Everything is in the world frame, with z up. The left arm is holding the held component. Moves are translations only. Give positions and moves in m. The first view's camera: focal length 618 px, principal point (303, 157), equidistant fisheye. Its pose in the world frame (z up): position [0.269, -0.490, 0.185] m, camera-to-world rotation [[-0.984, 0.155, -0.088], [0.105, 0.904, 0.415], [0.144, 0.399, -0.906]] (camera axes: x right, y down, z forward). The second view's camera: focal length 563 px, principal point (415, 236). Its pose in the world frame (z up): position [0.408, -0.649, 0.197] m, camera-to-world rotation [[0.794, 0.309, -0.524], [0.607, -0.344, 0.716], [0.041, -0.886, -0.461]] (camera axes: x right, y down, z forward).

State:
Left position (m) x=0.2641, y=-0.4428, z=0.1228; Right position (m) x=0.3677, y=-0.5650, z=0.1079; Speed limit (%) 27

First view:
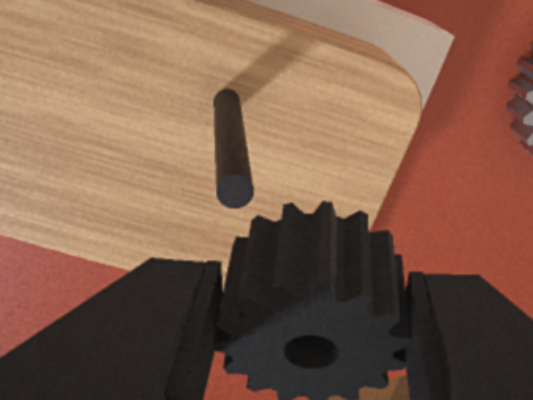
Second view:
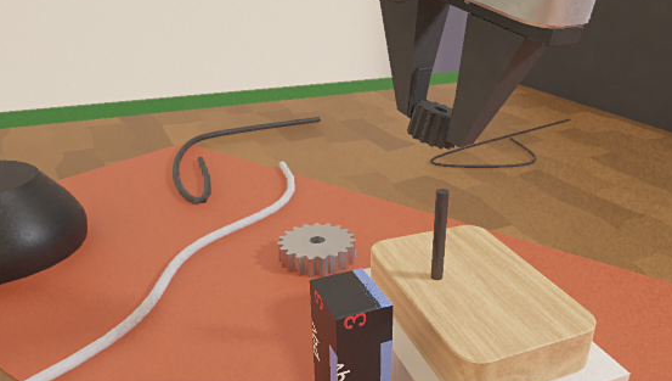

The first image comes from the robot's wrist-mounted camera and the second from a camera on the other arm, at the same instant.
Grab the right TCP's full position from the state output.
x=0.3677, y=-0.5650, z=0.1079
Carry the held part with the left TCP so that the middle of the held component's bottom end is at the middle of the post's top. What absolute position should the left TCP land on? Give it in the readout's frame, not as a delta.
x=0.2737, y=-0.4445, z=0.0997
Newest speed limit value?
27%
